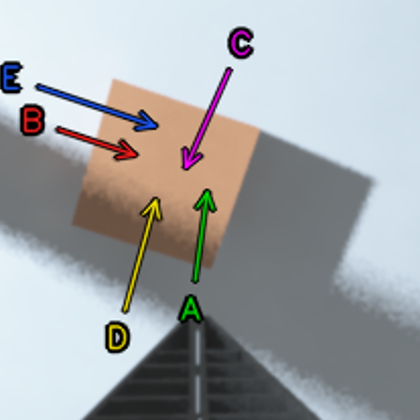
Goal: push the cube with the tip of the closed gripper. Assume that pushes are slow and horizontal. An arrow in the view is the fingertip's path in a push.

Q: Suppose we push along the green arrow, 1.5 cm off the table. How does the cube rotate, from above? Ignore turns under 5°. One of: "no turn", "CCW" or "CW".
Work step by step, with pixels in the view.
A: The push goes from (195, 280) to (207, 192).
In the view, it goes mostly up.
The center of mass is at (166, 169).
The push's line passes right of the center of mass.
Pushing up, right of the center of mass, turns it counterclockwise.
Answer: CCW
